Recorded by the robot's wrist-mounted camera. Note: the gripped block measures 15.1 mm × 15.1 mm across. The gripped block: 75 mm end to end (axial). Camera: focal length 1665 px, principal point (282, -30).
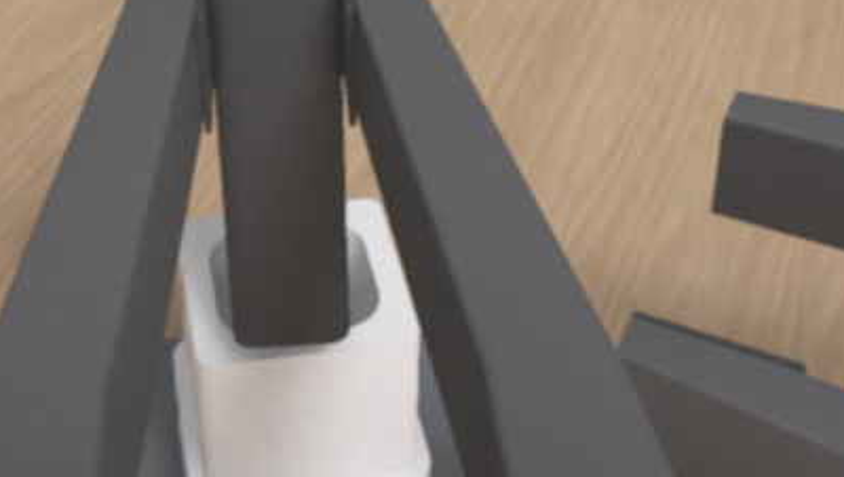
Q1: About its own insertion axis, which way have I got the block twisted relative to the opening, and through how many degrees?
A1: Clockwise, through 7 degrees.
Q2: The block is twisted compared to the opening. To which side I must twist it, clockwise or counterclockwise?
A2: Counterclockwise
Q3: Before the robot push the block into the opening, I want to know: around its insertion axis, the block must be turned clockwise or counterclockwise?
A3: Counterclockwise
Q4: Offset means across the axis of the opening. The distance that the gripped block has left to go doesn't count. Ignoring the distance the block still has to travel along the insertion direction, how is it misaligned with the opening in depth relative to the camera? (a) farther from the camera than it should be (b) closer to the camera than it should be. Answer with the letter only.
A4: b
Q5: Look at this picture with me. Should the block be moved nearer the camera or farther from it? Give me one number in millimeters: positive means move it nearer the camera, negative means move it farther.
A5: -13 mm
